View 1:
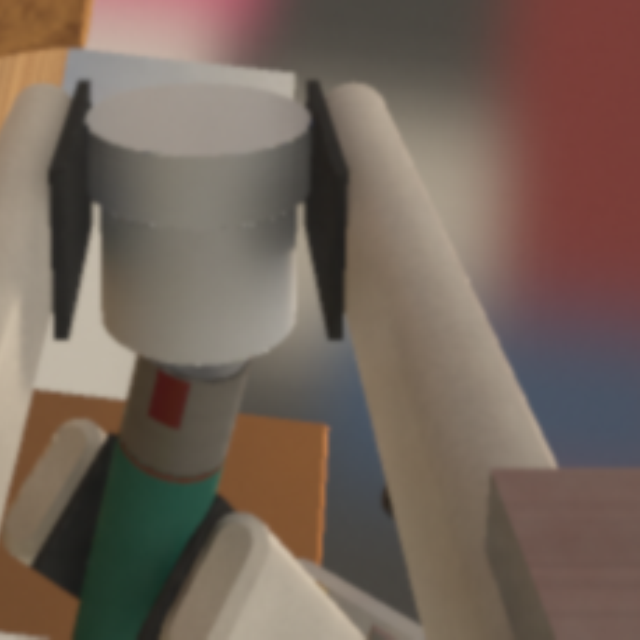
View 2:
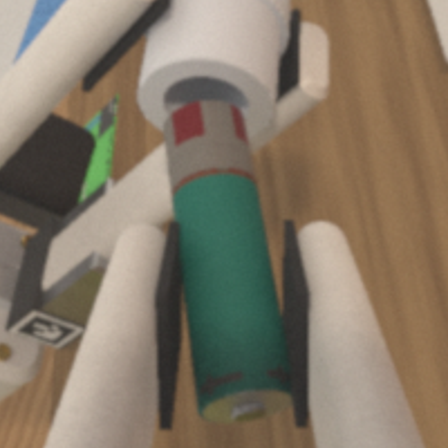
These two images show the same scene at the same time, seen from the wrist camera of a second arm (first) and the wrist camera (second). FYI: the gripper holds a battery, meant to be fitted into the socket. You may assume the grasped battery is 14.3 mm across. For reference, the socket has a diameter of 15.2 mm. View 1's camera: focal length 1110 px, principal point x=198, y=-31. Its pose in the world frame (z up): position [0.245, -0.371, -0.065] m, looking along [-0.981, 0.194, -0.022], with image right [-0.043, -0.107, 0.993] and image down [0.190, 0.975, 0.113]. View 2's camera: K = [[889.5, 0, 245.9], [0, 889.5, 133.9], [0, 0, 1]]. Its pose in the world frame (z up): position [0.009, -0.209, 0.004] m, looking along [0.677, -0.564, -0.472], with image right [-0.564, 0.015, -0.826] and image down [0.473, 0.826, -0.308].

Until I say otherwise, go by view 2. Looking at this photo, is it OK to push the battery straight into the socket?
No. Tilt the battery's tail end 13° to the left, pivoting on its tip. Then push it straight in.
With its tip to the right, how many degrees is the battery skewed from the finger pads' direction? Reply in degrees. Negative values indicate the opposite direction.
-8
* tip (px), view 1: x=196, y=344
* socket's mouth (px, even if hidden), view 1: x=198, y=314
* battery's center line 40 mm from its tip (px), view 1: x=135, y=591
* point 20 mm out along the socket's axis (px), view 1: x=198, y=457
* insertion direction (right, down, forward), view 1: [0.00, -0.98, -0.19]
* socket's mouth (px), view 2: x=206, y=105
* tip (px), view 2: x=203, y=123
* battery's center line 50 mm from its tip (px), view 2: x=247, y=407
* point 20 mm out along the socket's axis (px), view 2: x=193, y=199
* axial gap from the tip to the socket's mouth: 3.9 mm
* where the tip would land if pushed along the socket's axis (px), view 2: x=206, y=106
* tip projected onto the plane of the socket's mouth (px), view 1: x=196, y=316
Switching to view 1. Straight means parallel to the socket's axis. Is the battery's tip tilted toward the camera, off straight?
Yes.
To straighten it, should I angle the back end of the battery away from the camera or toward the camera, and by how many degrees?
Toward the camera, 6 degrees
